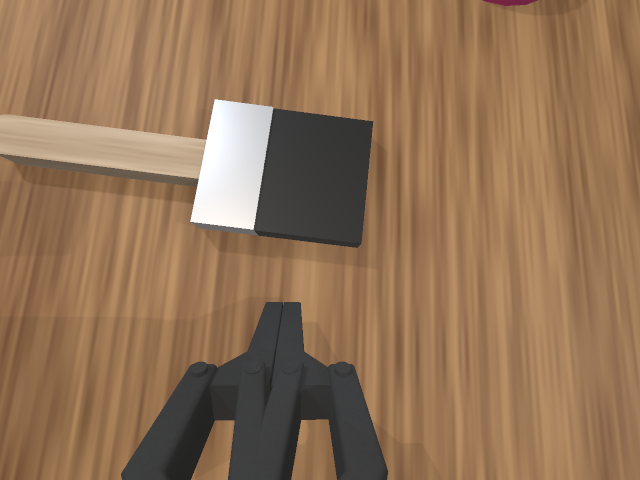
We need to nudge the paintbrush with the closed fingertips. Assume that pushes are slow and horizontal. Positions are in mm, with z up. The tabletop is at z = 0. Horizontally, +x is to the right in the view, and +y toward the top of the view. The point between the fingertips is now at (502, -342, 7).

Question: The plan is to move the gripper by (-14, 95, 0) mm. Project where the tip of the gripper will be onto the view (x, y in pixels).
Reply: (257, 105)

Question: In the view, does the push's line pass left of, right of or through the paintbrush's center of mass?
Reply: Right of it

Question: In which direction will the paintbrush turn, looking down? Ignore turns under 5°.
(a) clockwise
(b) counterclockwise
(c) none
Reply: b

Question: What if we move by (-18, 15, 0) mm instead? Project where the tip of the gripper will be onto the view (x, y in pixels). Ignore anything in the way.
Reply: (242, 278)

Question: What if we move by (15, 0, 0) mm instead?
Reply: (319, 315)
